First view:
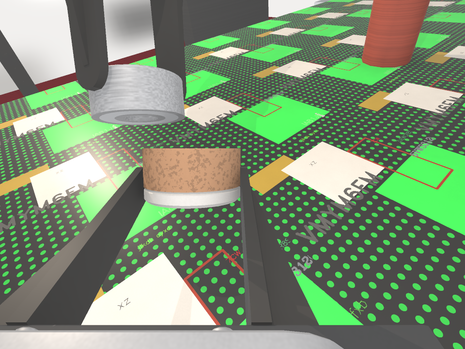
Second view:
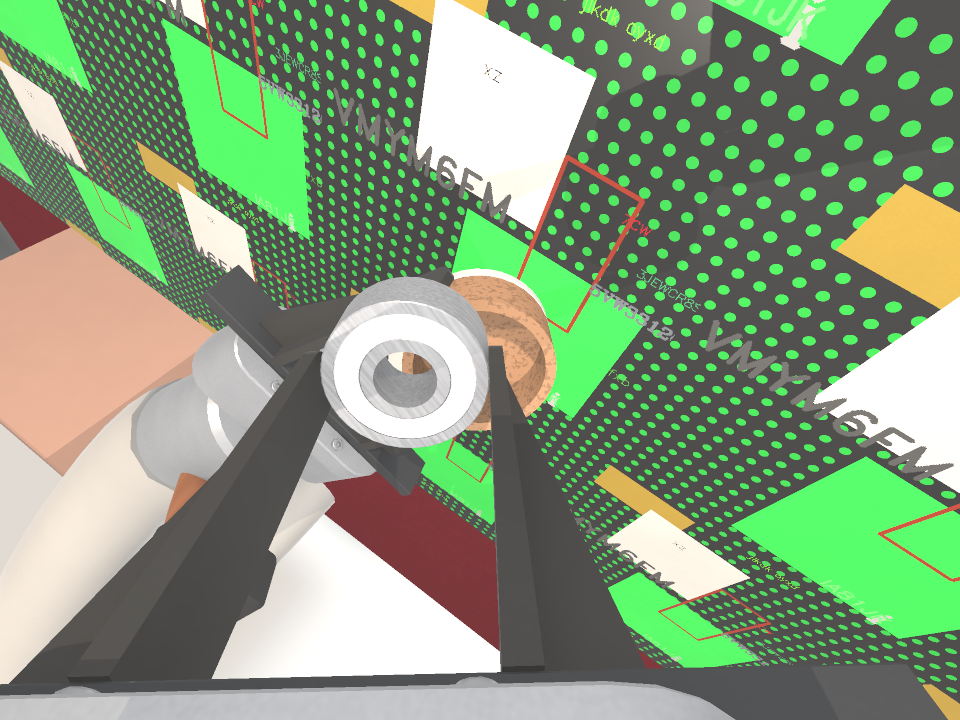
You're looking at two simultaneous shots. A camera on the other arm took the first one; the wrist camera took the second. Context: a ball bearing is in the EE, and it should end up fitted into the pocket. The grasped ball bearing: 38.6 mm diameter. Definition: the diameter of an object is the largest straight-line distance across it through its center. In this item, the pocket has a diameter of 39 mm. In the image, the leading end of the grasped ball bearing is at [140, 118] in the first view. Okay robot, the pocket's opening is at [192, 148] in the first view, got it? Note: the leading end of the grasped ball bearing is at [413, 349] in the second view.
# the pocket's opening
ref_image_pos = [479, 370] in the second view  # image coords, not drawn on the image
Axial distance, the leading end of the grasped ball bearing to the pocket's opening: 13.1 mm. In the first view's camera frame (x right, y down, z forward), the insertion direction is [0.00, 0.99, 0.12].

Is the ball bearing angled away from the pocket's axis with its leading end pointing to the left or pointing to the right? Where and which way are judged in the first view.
Right
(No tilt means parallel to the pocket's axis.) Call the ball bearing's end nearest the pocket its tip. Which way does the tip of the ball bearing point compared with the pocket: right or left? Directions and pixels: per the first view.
Right
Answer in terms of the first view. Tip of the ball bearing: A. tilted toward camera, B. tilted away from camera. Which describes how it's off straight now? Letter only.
A
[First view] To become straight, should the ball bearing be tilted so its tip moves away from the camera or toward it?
It should be tilted so its tip moves away from the camera.
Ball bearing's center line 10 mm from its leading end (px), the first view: [138, 95]
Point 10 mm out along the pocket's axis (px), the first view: [192, 126]
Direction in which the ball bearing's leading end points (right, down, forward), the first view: [0.06, 1.00, 0.07]
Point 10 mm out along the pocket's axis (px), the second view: [479, 390]
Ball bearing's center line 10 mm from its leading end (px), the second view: [408, 367]
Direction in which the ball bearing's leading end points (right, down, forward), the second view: [0.00, -0.47, 0.88]
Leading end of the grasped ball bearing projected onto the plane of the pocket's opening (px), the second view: [418, 325]
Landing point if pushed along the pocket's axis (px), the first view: [142, 148]
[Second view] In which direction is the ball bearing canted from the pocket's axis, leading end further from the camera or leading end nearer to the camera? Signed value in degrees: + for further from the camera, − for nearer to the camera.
5
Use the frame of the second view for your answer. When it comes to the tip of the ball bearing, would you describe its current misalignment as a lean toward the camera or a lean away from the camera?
Away
